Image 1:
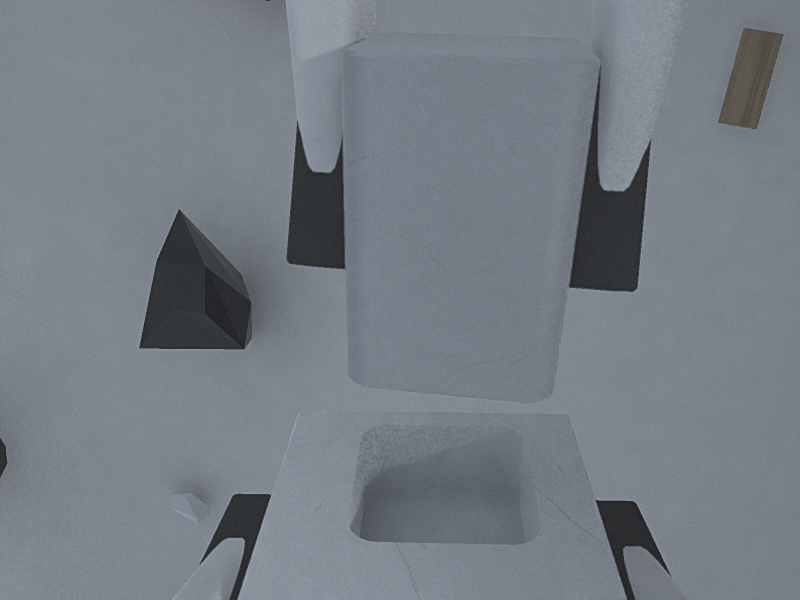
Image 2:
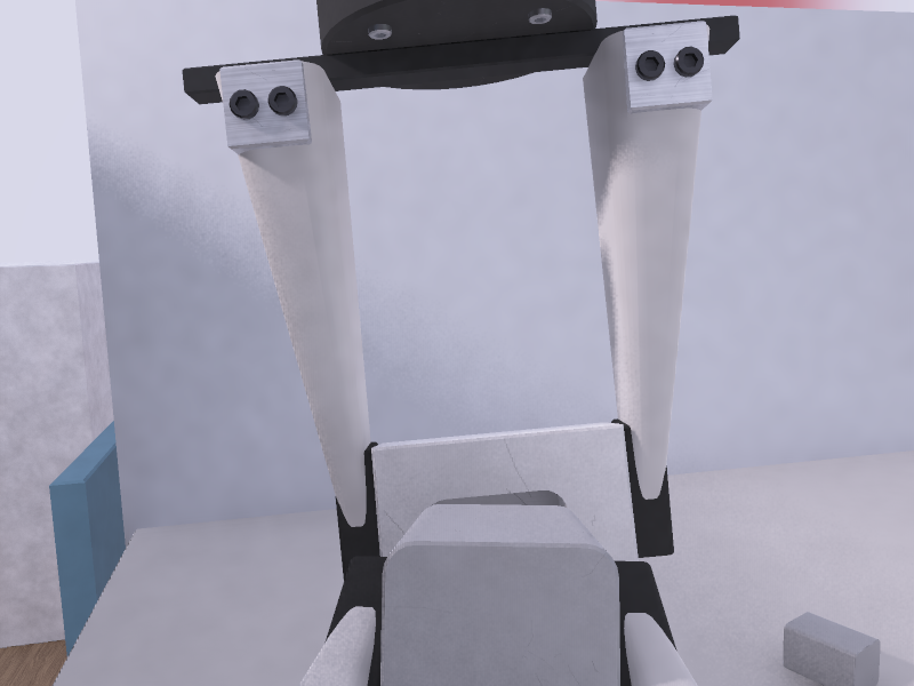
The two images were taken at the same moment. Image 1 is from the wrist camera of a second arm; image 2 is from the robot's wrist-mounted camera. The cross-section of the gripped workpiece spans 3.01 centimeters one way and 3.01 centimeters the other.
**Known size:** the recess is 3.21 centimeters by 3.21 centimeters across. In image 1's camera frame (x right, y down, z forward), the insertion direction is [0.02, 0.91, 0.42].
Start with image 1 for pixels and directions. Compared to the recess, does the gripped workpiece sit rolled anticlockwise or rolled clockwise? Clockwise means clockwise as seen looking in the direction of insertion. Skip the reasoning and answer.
Clockwise
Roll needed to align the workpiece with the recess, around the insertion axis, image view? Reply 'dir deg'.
ccw 5.8
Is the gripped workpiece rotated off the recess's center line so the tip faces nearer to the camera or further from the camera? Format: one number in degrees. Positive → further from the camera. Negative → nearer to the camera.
1.1
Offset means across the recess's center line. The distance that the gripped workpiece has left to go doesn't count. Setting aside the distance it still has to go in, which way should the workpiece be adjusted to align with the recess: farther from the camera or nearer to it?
Farther
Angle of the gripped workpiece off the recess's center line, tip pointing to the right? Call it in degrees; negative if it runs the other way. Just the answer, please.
-2.1
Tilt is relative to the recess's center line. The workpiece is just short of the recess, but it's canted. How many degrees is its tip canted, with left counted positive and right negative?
+2.1°
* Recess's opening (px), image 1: [443, 477]
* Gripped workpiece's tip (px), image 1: [454, 344]
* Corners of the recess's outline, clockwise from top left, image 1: [363, 424], [521, 426], [545, 545], [344, 541]
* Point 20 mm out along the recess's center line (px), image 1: [444, 382]
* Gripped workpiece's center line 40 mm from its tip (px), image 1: [470, 84]
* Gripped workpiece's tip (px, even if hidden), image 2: [498, 587]
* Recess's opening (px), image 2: [500, 568]
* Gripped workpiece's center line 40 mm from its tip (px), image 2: [499, 653]
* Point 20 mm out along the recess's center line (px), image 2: [505, 589]
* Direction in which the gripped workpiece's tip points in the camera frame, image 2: [0.05, 0.10, 0.99]
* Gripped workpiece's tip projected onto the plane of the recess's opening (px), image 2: [492, 557]
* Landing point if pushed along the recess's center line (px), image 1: [451, 486]
